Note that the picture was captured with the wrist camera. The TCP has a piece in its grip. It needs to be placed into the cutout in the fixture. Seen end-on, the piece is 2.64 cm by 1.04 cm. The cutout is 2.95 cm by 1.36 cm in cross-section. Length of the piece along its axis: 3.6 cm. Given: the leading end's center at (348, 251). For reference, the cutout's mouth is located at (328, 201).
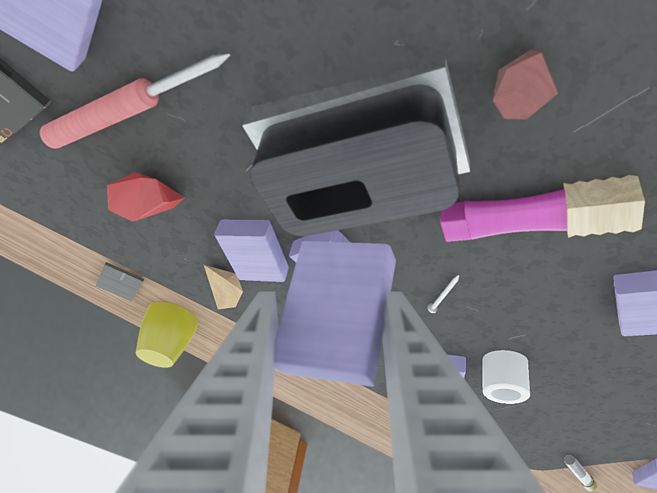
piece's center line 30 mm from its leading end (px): (325, 352)
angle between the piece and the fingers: 26°
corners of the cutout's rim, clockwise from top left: (282, 196), (362, 178), (374, 206), (298, 222)
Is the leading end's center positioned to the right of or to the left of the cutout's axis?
right
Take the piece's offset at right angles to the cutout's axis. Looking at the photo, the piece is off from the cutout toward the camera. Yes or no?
Yes
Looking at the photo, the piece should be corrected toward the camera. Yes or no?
No
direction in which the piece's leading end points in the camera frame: [0.21, -0.86, 0.46]
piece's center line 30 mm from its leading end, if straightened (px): (338, 344)
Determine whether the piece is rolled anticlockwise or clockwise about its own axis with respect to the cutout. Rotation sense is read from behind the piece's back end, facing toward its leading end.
clockwise
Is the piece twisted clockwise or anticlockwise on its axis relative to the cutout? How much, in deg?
clockwise, 6°
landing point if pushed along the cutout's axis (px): (356, 175)
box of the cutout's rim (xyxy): [282, 178, 374, 222]
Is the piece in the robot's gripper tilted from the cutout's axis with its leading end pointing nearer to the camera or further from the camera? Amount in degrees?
nearer, 13°
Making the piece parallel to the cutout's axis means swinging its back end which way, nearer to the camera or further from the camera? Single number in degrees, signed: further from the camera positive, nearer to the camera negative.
-13
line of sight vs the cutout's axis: 45°
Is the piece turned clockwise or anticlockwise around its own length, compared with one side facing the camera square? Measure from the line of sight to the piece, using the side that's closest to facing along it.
anticlockwise
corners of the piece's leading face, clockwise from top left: (300, 241), (389, 244), (396, 262), (312, 258)
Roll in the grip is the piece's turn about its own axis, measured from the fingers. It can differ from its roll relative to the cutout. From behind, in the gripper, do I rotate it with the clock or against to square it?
with
